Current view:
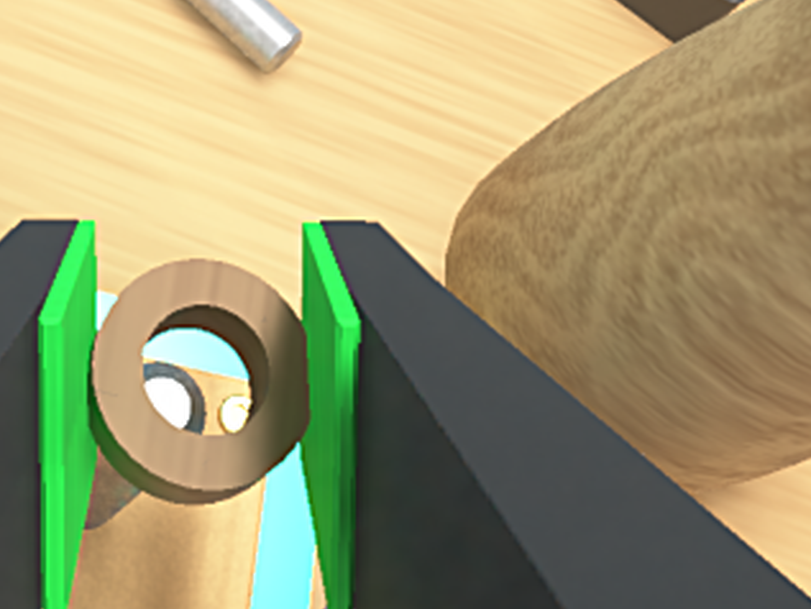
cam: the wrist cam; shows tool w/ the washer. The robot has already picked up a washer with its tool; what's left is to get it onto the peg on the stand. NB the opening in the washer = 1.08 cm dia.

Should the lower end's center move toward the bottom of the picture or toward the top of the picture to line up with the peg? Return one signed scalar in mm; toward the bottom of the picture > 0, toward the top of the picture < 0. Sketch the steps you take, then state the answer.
Lower end at [189, 390], peg at [162, 406]
Gap along the axis ≈ 0.6 mm
Pushed straight on, it lands at [188, 391]
Its miss has a component of 16.1 px toward the top of the picture
Scale that way ≈ 11.7 px/mm
Offset = 16.1 / 11.7 = 1.4 mm
=> 1.4
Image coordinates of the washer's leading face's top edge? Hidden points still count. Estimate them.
[189, 286]
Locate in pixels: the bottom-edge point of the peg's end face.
[162, 434]
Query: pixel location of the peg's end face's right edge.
[189, 407]
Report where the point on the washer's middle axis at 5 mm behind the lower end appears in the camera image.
[202, 373]
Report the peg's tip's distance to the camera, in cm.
10.0 cm
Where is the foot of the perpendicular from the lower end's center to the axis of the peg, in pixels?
[164, 404]
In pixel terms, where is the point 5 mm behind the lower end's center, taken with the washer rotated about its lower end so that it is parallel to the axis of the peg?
[202, 376]
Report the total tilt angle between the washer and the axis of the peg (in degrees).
3°
